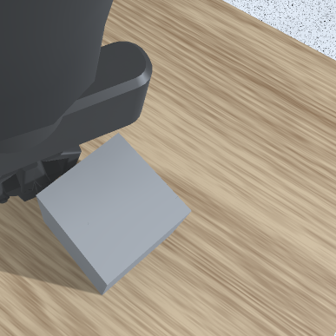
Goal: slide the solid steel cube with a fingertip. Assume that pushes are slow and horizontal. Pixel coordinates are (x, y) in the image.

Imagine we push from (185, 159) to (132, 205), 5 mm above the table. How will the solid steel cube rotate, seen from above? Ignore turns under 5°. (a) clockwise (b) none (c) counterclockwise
b
